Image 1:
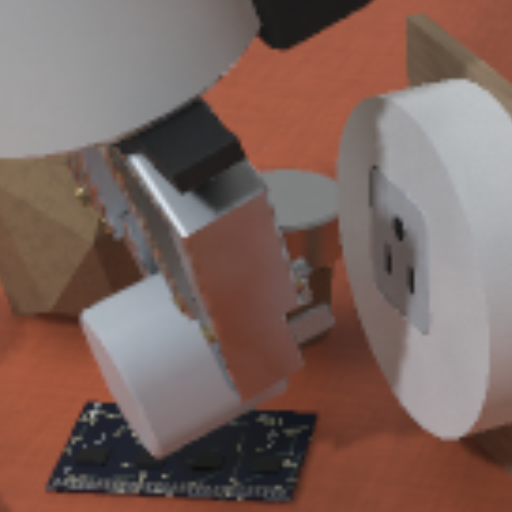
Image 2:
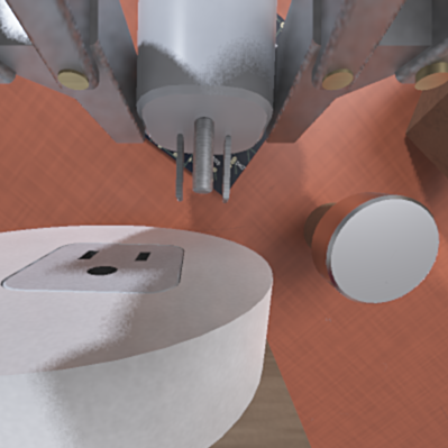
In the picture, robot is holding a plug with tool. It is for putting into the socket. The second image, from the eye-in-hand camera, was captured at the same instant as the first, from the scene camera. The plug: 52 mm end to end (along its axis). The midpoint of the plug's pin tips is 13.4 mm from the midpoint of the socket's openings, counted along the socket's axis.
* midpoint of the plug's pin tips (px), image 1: (313,284)
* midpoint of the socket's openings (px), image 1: (399,250)
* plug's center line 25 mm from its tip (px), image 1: (220,333)
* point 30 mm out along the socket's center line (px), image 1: (279,280)
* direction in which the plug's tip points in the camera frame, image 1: [0.83, -0.45, 0.33]
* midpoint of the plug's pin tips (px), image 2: (202,196)
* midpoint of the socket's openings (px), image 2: (110,261)
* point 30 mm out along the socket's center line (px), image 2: (100,110)
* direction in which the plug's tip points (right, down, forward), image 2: [-0.03, 1.00, 0.05]
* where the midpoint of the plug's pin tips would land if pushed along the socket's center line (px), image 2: (200,247)
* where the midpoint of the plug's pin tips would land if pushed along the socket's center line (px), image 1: (365,271)

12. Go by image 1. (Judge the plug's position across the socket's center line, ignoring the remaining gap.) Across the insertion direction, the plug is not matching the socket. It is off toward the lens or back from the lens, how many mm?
Back from the lens, 25.2 mm.

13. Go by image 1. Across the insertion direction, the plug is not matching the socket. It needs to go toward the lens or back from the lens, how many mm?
Toward the lens, 25.2 mm.

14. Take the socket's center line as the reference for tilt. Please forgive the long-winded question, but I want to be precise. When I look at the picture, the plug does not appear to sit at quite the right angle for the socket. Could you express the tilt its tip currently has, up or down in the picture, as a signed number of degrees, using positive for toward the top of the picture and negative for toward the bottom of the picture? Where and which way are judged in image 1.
+13.5°

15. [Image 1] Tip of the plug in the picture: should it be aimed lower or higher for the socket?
lower

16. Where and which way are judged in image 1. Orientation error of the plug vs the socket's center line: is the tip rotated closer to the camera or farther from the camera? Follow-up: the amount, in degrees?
8.4 degrees closer

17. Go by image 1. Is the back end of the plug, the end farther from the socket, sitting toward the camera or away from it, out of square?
Away from it
